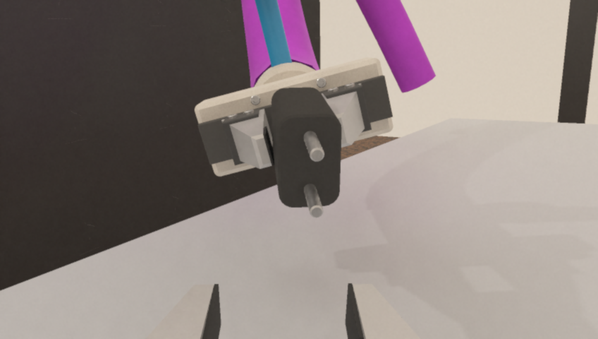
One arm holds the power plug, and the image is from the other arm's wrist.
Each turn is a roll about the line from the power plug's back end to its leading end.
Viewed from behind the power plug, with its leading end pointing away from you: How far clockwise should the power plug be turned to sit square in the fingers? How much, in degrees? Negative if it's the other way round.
14
